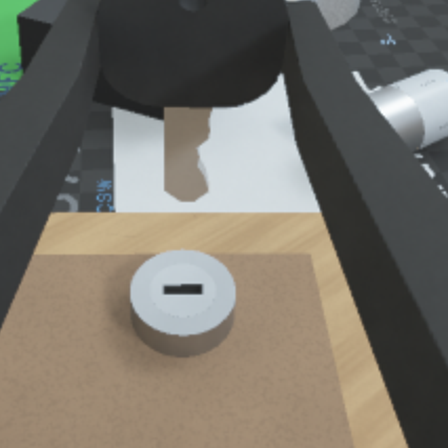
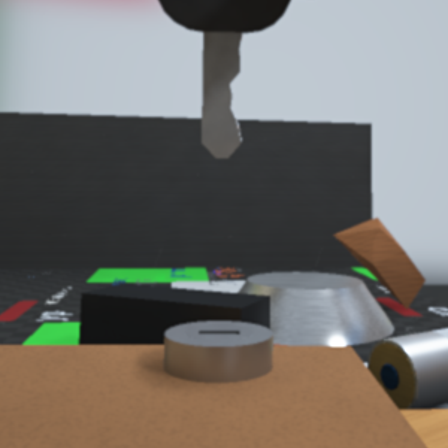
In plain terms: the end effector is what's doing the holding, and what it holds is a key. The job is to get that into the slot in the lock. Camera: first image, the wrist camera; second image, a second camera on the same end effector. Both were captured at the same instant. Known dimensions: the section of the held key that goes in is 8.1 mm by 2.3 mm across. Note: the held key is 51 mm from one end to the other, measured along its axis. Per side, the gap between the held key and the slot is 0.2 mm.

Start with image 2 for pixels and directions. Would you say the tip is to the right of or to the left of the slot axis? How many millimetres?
Left, 0.3 mm

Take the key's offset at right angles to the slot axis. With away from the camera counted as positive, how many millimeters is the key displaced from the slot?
-11.3 mm

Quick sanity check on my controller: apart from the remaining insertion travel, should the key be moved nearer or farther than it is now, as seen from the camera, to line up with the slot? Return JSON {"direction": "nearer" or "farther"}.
{"direction": "farther"}

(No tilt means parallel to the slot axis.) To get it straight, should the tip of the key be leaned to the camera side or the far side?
Lean it 12° to the camera side.

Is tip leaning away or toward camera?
away
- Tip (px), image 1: (187, 196)
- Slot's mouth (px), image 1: (183, 289)
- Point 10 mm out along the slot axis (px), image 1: (183, 255)
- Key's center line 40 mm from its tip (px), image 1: (192, 24)
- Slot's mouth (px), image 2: (219, 332)
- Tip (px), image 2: (222, 157)
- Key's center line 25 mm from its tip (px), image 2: (224, 30)
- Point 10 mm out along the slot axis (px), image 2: (220, 283)
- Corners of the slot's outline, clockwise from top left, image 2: (199, 331), (239, 331), (239, 334), (198, 334)
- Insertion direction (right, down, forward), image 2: [-0.02, 0.99, -0.14]
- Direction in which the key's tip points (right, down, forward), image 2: [-0.02, 1.00, 0.07]
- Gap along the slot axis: 36.0 mm
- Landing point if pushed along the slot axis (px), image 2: (217, 346)
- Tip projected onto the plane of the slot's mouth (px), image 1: (183, 335)
